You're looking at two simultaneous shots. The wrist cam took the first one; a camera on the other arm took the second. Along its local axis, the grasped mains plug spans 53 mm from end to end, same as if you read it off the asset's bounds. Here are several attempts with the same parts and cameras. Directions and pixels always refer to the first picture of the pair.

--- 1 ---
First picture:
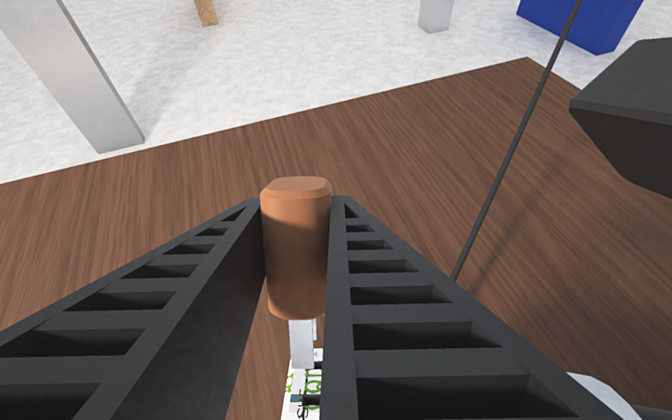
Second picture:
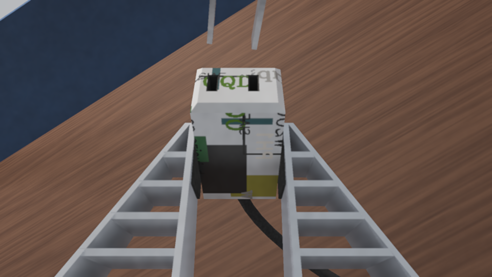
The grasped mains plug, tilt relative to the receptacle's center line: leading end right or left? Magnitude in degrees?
left, 2°

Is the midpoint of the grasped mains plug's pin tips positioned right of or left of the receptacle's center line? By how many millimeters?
left, 2.9 mm
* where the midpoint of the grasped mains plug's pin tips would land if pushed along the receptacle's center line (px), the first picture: [307, 382]
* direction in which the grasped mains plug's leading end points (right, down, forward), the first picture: [0.01, 0.96, 0.27]
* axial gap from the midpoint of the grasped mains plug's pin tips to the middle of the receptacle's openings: 12.6 mm

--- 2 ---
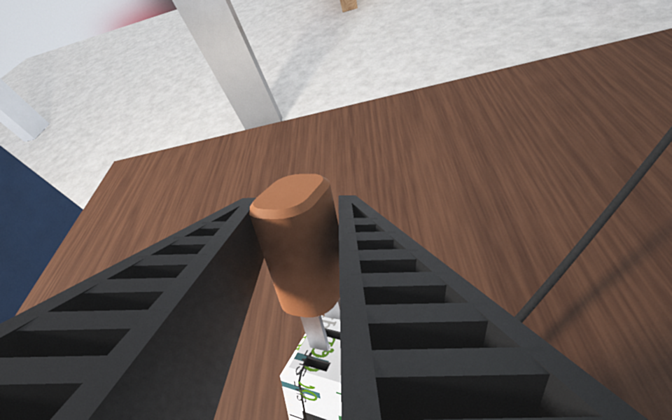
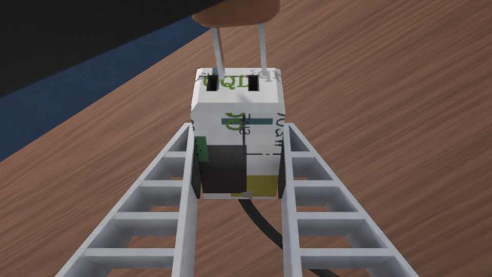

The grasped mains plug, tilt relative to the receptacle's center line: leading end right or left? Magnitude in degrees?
right, 6°

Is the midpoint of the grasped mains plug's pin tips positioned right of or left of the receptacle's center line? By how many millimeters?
right, 1.6 mm

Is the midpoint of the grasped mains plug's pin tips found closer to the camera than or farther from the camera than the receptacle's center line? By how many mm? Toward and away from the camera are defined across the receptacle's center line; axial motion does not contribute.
farther, 2.7 mm
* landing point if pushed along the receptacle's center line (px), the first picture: [328, 340]
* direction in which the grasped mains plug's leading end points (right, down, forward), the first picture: [0.18, 0.87, 0.47]
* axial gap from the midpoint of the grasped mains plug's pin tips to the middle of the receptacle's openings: 3.8 mm

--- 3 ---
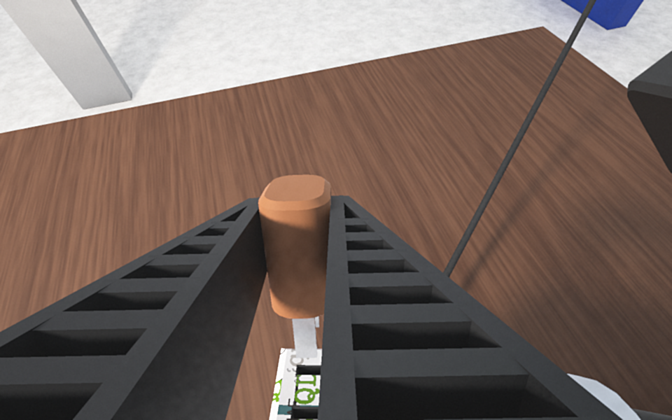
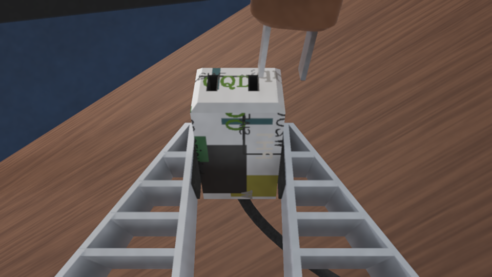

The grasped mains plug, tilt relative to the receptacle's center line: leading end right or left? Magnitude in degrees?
right, 2°

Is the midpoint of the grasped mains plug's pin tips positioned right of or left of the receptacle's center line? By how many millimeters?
right, 0.6 mm

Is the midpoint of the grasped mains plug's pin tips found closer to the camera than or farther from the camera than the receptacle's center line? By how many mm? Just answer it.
farther, 14.7 mm
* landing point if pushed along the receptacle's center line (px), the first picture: [308, 346]
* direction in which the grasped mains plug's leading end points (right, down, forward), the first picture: [0.03, 0.91, 0.40]
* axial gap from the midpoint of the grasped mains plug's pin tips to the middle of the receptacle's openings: 2.7 mm

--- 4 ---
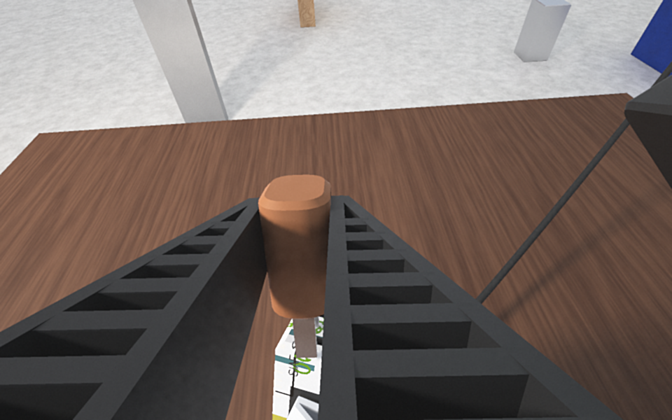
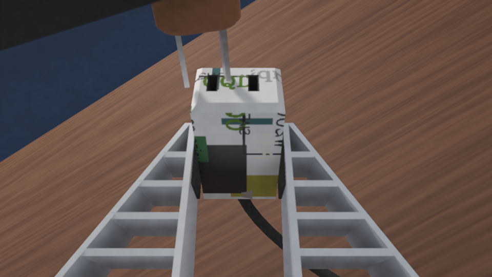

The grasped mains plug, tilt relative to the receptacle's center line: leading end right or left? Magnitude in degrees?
right, 8°

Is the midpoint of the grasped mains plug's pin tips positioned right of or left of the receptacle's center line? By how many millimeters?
left, 2.3 mm

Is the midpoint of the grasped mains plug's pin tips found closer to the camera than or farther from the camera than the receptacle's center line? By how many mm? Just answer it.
closer, 7.8 mm
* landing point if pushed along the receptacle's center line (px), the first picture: [308, 342]
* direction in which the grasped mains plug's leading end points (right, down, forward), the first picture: [0.03, 0.91, 0.40]
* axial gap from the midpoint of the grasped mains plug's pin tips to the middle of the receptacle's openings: 0.6 mm

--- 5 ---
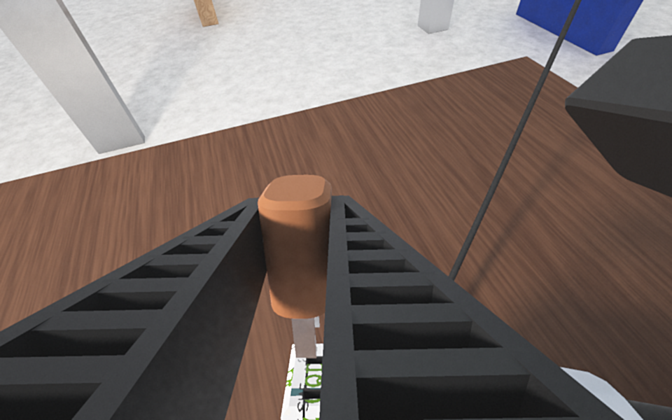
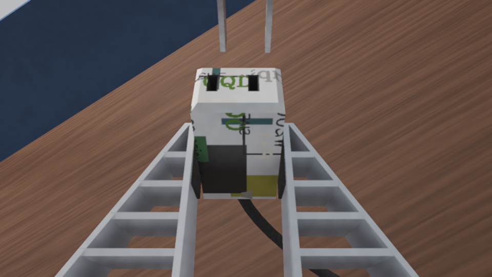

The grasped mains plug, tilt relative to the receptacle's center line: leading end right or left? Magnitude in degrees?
0°

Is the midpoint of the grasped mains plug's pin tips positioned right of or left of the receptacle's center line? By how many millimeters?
left, 1.8 mm

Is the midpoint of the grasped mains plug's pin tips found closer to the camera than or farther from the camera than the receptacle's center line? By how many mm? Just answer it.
farther, 4.1 mm
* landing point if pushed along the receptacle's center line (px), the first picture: [310, 366]
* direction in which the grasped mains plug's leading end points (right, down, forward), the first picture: [0.03, 0.91, 0.40]
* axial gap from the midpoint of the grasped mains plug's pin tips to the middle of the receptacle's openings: 11.2 mm
